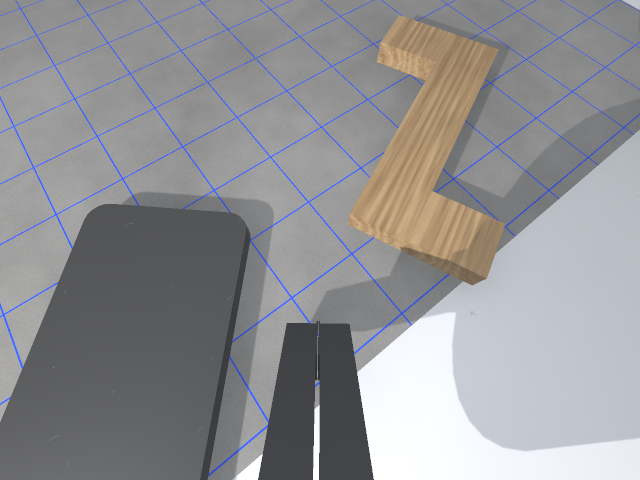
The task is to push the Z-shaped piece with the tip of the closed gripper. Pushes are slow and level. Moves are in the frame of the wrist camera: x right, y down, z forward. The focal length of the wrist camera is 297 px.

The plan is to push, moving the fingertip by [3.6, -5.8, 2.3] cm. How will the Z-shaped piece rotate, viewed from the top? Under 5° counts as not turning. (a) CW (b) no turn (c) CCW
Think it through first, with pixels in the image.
The push goes from [318, 332] to [395, 193].
In the image, it goes mostly up.
The center of mass is at [430, 128].
The push's line passes through the center of mass.
Pushing up, through the center of mass, slides it with almost no turn.
Answer: b

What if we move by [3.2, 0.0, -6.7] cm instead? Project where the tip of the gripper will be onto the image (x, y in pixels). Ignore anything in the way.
[507, 459]
